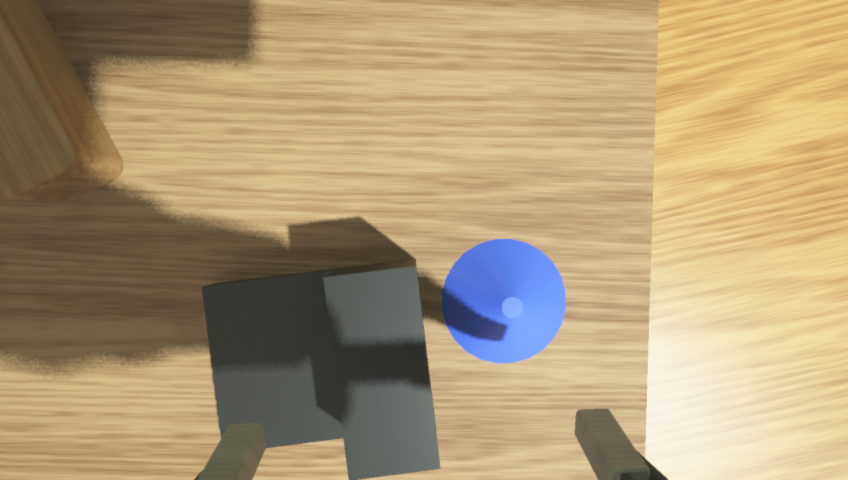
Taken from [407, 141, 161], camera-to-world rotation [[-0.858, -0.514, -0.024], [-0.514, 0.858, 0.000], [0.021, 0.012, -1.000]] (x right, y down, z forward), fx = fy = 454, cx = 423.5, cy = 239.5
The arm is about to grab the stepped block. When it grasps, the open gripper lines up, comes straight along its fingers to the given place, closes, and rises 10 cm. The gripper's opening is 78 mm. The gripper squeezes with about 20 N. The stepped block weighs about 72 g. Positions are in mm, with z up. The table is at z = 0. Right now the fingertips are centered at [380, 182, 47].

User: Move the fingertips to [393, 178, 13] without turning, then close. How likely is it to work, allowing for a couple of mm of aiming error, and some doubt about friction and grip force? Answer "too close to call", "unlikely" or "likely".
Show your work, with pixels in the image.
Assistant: Open fingertips: [272, 359] and [511, 349]
Their height above the table: 13 mm
Way in: clear.
The fingers overlap it by 26 mm from their tips.
Width at the pads: 25 mm
Once gripped, the pads press on it about 5° from head-on.
Weight: about 72 g
Center of mass: [351, 356]
The pads can hold that.
Answer: likely
